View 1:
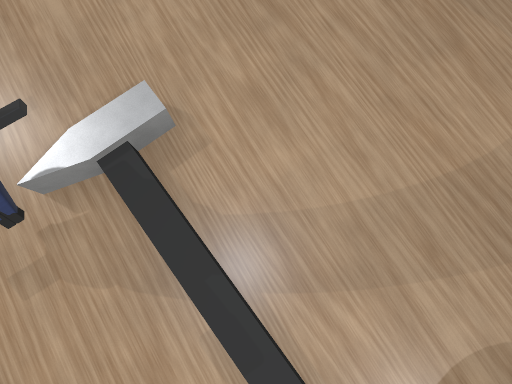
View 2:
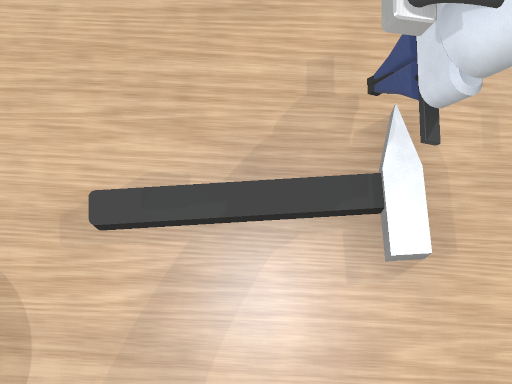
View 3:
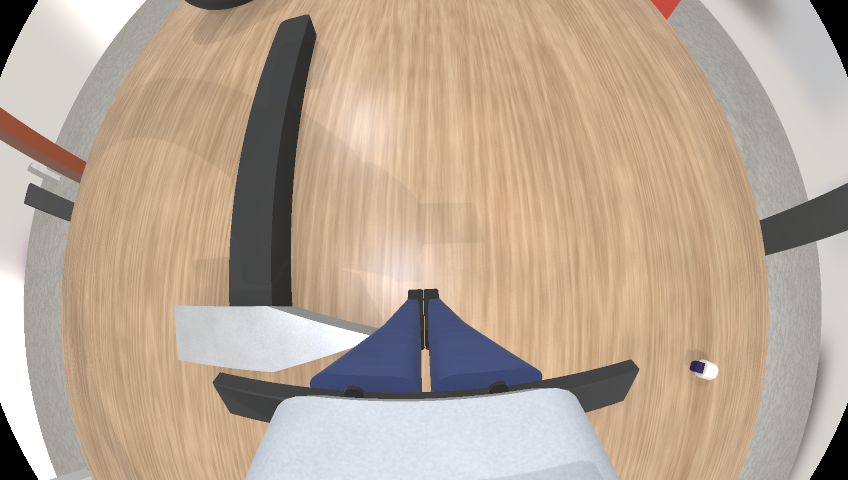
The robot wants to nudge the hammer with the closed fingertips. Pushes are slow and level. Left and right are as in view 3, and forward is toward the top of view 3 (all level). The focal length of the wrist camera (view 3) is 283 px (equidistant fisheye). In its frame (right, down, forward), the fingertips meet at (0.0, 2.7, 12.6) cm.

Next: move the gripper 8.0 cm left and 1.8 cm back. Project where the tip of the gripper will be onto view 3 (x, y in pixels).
(264, 327)

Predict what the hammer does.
It slides, and turns clockwise by about 25° (seen from above).
